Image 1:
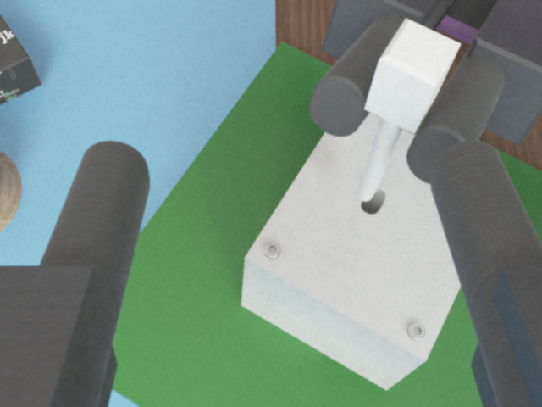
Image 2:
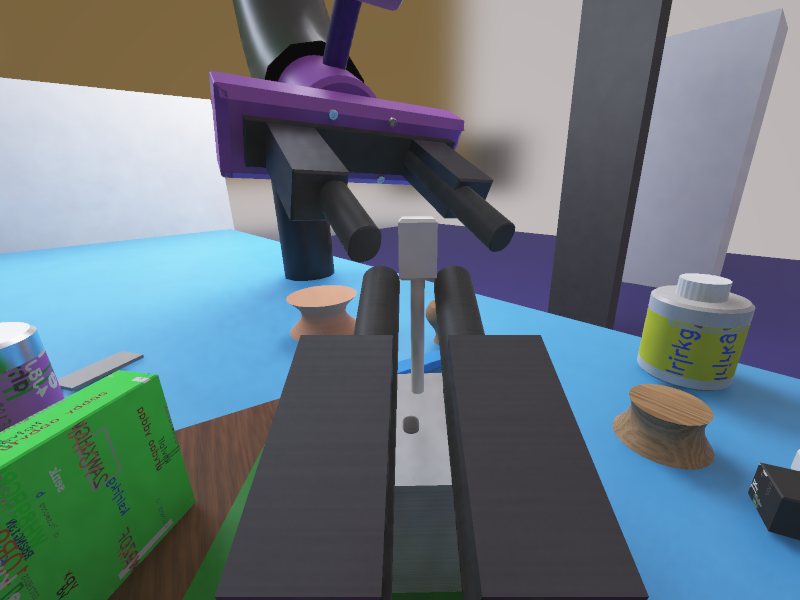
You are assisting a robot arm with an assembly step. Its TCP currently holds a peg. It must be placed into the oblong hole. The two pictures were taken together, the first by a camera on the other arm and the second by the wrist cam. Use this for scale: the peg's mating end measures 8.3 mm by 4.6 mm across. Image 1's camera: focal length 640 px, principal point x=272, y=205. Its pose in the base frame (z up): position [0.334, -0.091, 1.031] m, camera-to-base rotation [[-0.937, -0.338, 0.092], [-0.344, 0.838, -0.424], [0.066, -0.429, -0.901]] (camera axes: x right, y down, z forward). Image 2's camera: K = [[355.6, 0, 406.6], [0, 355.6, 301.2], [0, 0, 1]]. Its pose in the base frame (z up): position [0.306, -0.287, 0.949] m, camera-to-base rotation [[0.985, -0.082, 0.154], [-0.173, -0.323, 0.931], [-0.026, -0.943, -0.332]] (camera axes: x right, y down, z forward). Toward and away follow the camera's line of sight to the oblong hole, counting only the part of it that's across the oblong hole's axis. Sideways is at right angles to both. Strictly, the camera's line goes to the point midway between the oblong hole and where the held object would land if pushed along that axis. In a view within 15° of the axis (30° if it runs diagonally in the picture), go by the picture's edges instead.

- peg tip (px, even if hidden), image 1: x=367, y=189
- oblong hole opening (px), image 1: x=373, y=199
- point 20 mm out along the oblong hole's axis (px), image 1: x=389, y=166
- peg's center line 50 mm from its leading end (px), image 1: x=409, y=80
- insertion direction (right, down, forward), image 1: [-0.07, 0.43, 0.90]
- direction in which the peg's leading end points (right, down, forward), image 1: [-0.04, 0.42, 0.91]
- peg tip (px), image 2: x=417, y=388
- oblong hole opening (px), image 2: x=411, y=424
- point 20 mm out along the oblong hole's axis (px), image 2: x=410, y=375
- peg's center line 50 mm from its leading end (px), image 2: x=417, y=250
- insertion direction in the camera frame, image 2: [0.03, 0.94, 0.33]
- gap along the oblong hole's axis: 11.9 mm
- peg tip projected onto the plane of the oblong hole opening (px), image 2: x=417, y=416
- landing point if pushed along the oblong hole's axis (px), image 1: x=359, y=207
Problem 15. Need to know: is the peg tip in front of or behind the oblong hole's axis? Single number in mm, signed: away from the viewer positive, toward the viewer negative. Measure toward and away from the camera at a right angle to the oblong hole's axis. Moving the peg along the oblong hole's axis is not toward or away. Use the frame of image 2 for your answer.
4.5
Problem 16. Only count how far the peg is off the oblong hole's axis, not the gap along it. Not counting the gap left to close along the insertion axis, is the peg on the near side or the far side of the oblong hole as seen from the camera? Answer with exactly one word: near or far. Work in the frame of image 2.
far
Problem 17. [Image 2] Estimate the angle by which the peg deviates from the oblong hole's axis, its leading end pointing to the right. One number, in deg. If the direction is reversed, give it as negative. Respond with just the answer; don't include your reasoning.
-1
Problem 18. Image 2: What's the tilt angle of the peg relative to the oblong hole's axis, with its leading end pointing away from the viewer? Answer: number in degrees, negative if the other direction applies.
-2
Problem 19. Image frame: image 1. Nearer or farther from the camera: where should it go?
farther
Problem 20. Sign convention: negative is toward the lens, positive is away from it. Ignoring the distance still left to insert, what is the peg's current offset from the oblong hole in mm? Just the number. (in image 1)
-4.3
